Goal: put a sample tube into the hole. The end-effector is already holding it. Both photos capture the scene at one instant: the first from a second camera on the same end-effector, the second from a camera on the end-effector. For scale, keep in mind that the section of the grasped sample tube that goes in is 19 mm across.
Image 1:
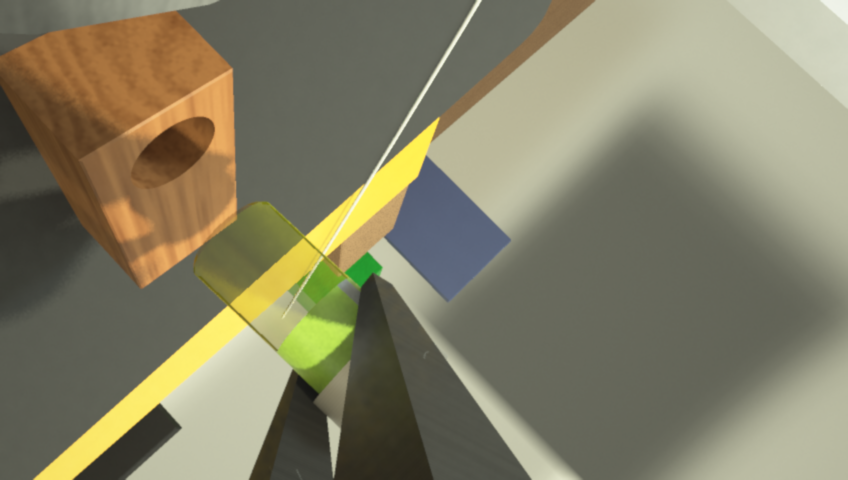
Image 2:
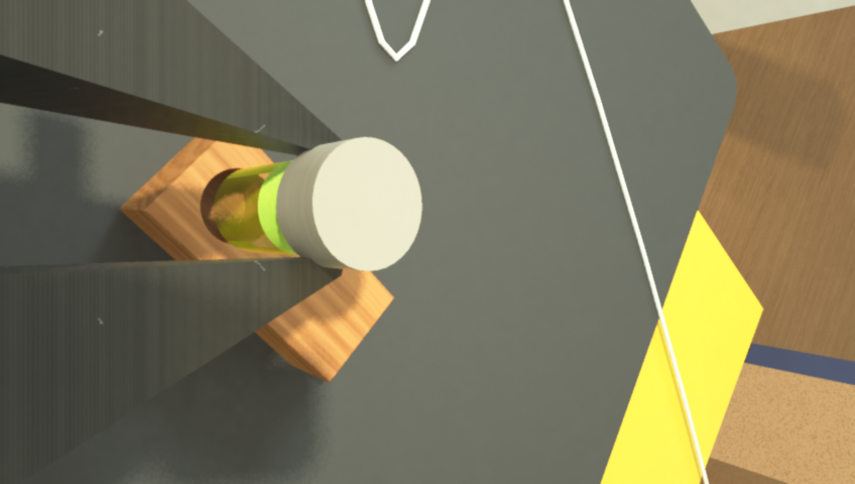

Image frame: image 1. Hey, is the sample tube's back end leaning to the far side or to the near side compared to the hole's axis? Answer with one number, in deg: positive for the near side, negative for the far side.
-1
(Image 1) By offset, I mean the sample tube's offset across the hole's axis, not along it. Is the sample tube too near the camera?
Yes
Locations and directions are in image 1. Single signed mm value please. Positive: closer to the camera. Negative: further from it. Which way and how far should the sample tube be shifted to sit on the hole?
-4
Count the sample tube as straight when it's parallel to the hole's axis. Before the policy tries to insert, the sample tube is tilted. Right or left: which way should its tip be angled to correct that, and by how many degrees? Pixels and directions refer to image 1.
Right, 3 degrees
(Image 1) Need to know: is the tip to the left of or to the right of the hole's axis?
left
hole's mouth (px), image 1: (174, 153)
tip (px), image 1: (229, 235)
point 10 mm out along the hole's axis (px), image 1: (207, 188)
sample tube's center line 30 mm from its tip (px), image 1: (345, 344)
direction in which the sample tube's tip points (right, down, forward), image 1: [-0.74, -0.67, 0.08]
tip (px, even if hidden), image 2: (253, 210)
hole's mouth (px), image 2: (238, 206)
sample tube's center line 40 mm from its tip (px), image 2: (353, 205)
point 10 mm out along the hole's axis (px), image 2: (254, 207)
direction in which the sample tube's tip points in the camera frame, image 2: [-0.65, -0.02, 0.76]
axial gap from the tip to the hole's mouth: 21 mm
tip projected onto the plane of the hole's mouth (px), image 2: (218, 208)
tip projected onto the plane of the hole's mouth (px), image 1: (154, 156)
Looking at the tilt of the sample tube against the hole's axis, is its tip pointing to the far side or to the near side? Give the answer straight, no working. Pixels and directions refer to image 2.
near side
